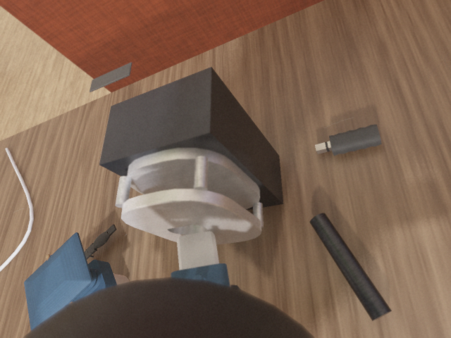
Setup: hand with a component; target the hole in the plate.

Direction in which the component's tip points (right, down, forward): [-0.16, -0.84, 0.52]
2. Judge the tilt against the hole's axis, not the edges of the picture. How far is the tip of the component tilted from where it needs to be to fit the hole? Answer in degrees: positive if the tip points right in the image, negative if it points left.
-9°
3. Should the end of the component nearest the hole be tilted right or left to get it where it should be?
right
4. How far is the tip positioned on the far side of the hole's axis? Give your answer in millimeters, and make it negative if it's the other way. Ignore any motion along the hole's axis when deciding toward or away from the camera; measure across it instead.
6.1
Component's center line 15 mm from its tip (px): (199, 268)
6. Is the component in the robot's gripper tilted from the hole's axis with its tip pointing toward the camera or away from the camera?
Away
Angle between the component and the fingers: 59°
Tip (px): (195, 237)
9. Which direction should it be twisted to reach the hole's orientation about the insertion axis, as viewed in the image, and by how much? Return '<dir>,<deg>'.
counterclockwise,27
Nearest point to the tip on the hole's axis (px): (187, 233)
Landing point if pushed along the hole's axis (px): (195, 233)
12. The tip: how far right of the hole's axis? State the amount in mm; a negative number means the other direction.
4.2
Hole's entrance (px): (187, 229)
